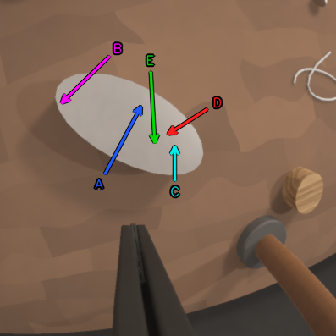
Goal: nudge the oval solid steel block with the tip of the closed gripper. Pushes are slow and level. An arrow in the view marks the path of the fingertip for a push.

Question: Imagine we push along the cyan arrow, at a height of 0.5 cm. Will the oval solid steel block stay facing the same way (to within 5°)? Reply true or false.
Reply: false
